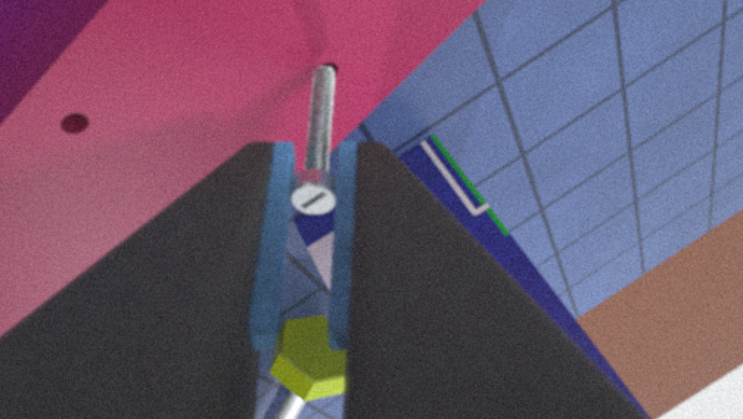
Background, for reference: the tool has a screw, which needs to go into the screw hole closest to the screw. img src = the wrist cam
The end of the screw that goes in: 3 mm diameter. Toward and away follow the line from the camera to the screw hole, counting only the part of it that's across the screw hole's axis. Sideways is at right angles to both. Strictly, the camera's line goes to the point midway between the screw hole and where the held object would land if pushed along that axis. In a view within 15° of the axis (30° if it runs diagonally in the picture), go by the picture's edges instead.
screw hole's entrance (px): (327, 72)
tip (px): (324, 73)
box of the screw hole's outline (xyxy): [316, 62, 338, 81]
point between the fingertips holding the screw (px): (317, 150)
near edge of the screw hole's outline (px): (322, 64)
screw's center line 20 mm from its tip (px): (315, 178)
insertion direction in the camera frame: [-0.44, -0.67, 0.59]
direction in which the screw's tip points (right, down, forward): [0.00, -0.74, 0.68]
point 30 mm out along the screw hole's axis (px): (427, 218)
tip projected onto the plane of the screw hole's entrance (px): (318, 64)
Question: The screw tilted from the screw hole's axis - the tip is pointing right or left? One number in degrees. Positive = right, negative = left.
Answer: 23.7
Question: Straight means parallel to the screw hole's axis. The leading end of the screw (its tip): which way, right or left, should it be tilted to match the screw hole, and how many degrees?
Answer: Left, 23.7°
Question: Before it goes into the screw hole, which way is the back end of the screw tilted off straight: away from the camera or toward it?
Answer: The back end is tilted 11.8° toward the camera.
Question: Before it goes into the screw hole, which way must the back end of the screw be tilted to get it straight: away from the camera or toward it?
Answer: The back end must be tilted 11.8° away from the camera.
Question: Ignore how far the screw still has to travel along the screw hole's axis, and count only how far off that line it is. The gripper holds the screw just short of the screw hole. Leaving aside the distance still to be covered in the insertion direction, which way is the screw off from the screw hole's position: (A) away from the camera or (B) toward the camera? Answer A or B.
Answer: B
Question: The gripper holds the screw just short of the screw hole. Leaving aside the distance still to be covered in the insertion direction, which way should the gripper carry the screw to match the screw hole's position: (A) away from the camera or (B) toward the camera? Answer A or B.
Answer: A
